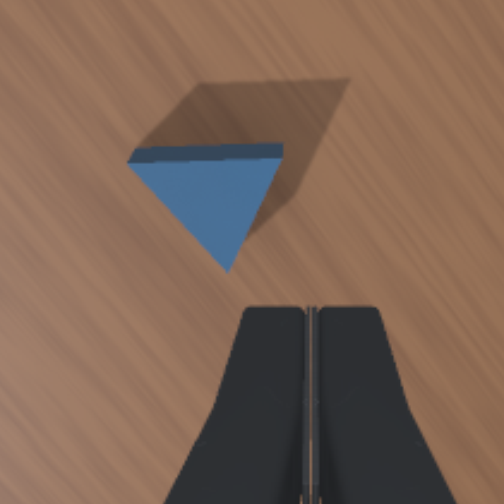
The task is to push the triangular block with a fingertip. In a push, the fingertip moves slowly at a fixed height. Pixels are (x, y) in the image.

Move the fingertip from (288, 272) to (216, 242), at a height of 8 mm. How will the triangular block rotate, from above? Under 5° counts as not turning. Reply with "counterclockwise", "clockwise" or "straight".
clockwise
